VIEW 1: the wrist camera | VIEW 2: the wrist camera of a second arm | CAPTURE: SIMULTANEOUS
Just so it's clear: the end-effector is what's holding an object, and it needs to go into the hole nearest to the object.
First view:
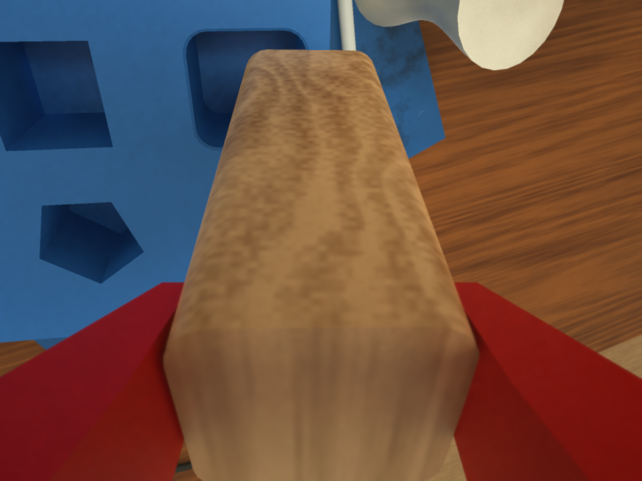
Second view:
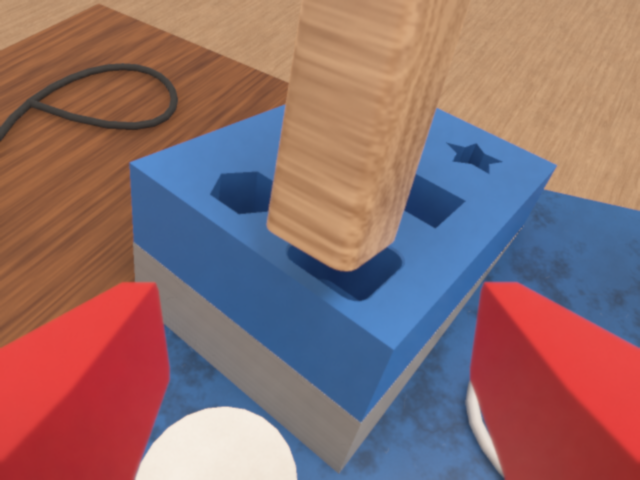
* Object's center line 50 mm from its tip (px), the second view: (362, 105)
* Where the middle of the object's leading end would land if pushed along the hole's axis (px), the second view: (320, 275)
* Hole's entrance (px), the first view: (249, 93)

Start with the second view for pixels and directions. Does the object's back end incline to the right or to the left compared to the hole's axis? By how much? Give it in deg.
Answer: Left, 1°

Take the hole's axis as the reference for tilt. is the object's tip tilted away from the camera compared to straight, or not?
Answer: no
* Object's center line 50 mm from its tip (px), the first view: (313, 195)
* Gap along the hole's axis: 24.4 mm
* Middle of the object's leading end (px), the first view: (310, 113)
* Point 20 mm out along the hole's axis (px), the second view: (357, 220)
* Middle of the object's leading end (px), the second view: (332, 231)
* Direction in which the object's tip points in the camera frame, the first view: [-0.03, -0.61, 0.79]
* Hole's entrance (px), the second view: (346, 255)
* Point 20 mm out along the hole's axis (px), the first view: (250, 110)
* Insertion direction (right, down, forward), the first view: [-0.13, -0.54, 0.83]
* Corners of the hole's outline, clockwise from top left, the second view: (280, 251), (336, 213), (409, 258), (358, 305)
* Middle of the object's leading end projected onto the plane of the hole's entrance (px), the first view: (302, 91)

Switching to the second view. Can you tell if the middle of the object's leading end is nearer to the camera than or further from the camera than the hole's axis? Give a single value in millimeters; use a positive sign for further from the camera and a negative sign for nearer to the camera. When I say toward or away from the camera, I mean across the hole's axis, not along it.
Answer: -17.4

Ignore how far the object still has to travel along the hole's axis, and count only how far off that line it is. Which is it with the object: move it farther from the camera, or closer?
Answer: Move it farther from the camera, 17.4 mm.
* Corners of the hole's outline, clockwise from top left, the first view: (182, 32), (306, 30), (306, 144), (198, 149)

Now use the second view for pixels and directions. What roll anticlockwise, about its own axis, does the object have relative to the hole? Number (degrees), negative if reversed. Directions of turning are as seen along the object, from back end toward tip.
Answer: 0

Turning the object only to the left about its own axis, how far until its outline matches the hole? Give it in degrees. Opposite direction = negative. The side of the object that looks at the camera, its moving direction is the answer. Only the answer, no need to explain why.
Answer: 0

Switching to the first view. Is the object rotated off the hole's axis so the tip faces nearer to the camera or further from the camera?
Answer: Nearer

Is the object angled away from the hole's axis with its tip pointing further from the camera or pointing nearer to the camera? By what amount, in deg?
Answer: Nearer, 3°
